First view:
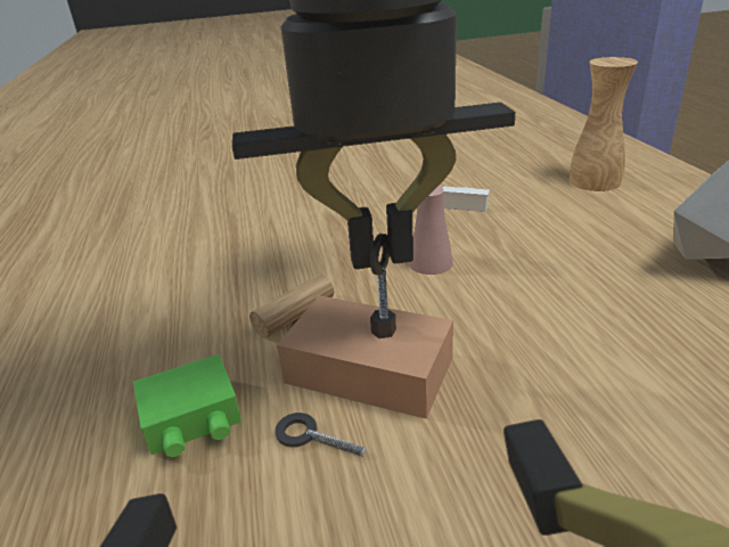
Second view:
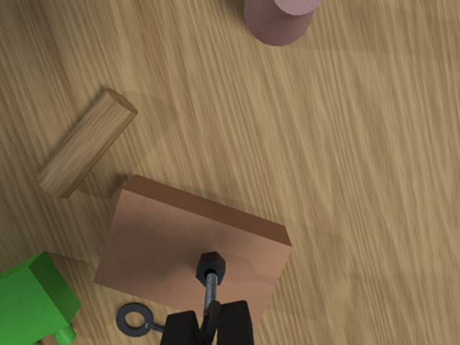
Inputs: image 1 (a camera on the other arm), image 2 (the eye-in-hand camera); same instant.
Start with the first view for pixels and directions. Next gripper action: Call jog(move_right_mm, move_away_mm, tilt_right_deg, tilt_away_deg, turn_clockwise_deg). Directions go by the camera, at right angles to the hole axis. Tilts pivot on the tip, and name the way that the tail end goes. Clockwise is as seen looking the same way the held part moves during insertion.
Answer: jog(-0.6, 1.2, 0, 0, 0)
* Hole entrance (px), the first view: (382, 315)
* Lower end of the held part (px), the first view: (384, 316)
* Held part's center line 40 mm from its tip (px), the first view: (379, 239)
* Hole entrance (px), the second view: (210, 274)
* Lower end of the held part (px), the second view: (212, 277)
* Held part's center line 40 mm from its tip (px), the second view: (206, 344)
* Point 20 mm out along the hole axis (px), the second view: (207, 302)
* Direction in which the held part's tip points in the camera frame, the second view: [0.00, -0.24, 0.97]
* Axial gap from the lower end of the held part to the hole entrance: 0.1 mm
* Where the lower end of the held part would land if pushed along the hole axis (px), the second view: (212, 277)
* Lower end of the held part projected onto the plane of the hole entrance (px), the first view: (384, 317)
